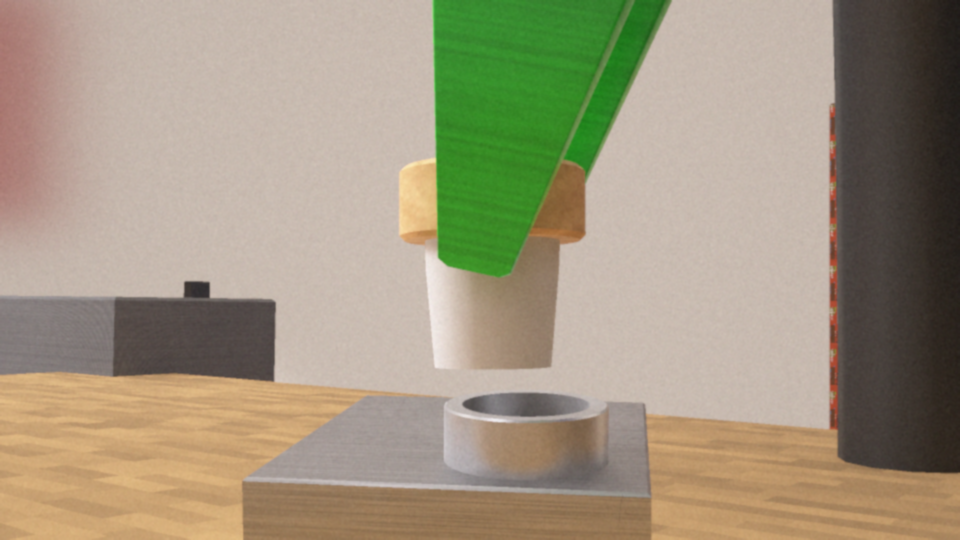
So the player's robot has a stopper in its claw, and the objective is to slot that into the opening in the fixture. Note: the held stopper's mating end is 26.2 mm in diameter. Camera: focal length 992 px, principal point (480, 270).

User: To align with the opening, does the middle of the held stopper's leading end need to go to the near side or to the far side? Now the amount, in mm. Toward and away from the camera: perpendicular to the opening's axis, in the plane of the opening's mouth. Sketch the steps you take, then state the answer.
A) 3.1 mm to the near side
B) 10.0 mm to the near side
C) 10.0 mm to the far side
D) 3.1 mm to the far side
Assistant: Leading end at (493, 366), opening at (526, 403)
Gap along the axis ≈ 9.2 mm
Pushed straight in, it lands at (493, 413)
Its miss has a component of 9.7 px to the near side
Scale that way ≈ 0.97 px/mm
Offset = 9.7 / 0.97 = 10.0 mm
=> C

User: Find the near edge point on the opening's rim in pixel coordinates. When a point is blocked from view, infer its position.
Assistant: (527, 416)

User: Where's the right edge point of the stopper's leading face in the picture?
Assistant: (551, 366)

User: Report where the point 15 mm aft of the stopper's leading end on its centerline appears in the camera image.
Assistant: (492, 290)

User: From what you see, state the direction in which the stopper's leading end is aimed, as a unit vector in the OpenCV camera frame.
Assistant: [0.01, 1.00, -0.05]

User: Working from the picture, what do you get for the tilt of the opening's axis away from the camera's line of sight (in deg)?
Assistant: 79°

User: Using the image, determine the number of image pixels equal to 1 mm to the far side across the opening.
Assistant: 0.9

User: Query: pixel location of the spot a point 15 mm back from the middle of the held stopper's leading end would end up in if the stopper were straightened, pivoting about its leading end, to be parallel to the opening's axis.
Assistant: (493, 290)
